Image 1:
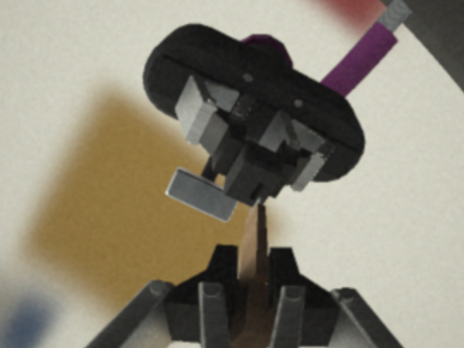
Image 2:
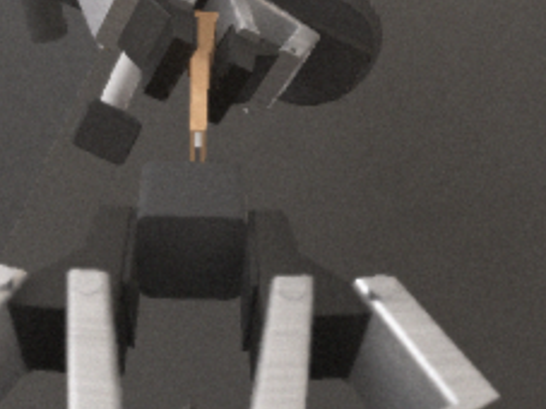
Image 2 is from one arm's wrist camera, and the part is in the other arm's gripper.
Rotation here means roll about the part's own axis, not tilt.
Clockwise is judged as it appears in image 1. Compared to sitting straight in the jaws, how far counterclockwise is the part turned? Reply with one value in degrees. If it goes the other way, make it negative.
-26
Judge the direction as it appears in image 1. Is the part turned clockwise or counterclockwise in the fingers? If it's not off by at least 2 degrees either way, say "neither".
clockwise
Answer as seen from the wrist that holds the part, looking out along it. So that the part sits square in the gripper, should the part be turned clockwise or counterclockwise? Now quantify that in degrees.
26 degrees counterclockwise
